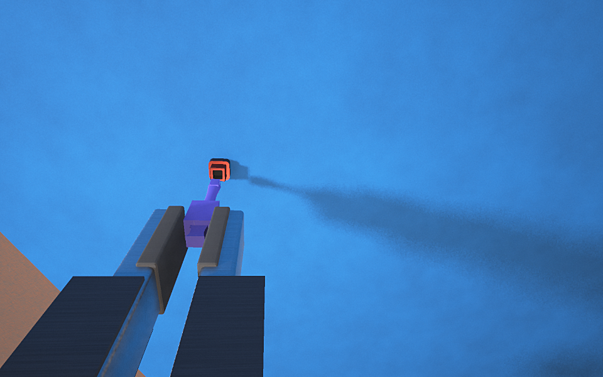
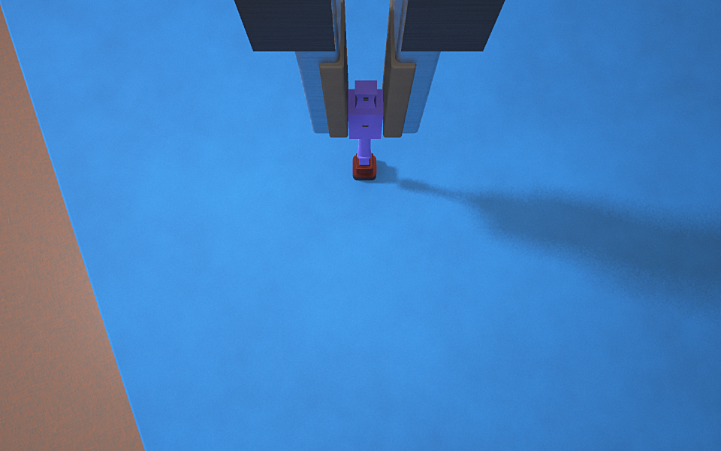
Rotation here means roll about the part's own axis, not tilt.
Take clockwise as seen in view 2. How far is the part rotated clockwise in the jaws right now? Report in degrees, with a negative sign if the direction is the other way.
0
